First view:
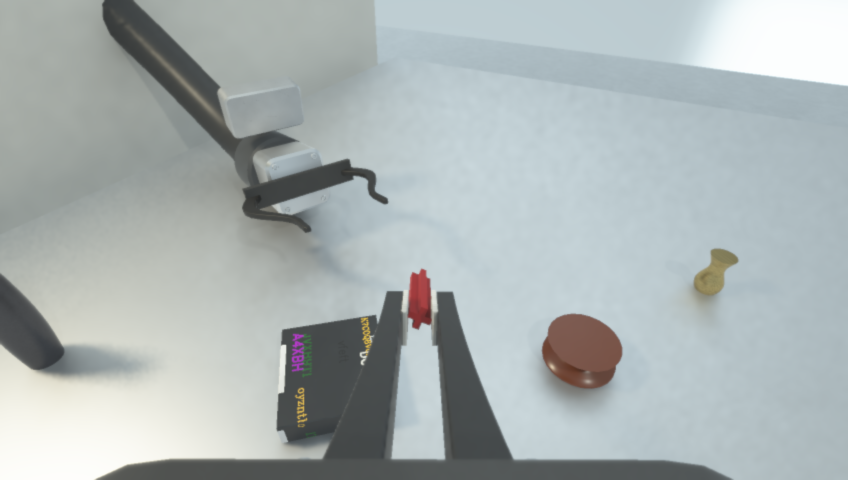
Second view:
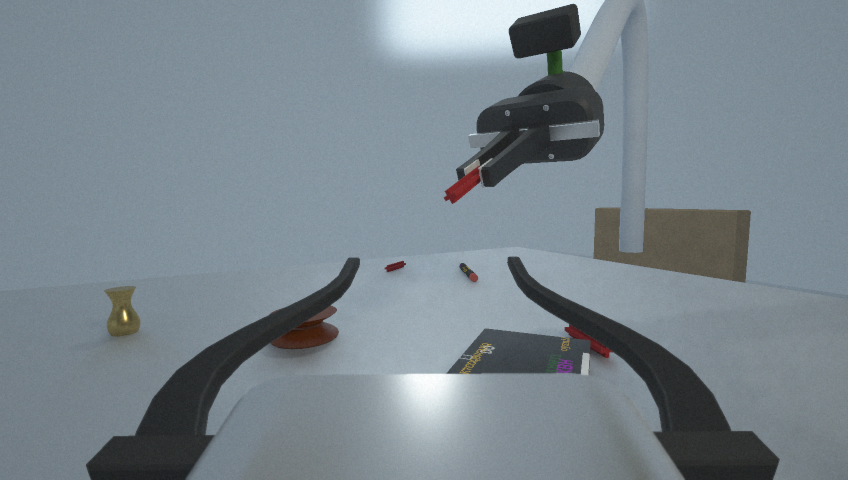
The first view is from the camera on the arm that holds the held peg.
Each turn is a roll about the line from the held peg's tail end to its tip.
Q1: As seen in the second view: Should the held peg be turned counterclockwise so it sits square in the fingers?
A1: no
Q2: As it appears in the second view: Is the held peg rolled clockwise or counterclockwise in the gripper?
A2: counterclockwise
